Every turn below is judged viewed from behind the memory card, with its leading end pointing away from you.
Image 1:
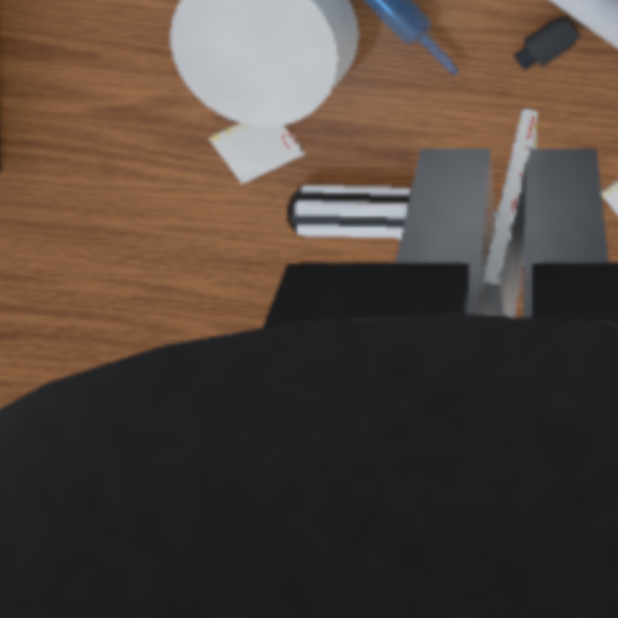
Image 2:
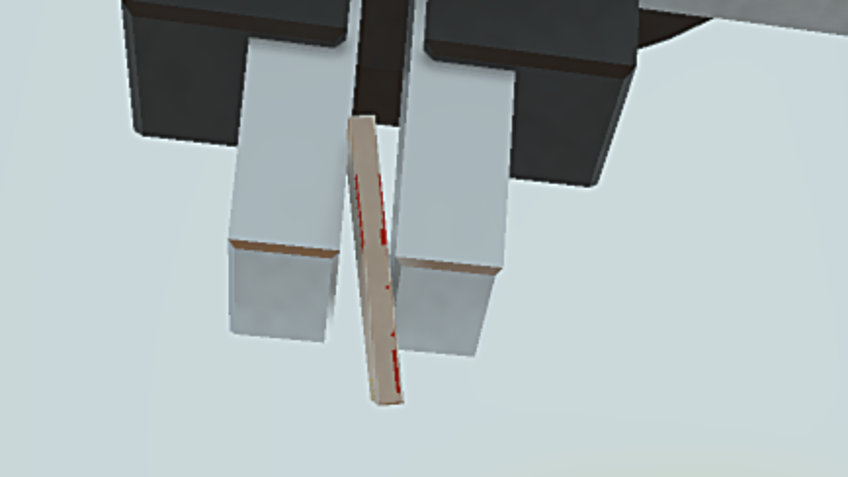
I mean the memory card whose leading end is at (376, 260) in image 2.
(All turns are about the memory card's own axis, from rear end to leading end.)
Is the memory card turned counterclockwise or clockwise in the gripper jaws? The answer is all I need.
Clockwise

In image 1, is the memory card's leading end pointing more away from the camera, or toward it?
Away

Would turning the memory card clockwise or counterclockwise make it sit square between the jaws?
Counterclockwise
